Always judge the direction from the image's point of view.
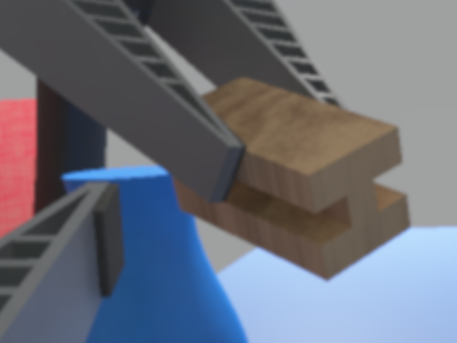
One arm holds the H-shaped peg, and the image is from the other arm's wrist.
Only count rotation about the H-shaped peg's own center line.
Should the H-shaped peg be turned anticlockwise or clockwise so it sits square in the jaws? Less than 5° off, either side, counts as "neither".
clockwise
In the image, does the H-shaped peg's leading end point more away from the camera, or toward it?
toward
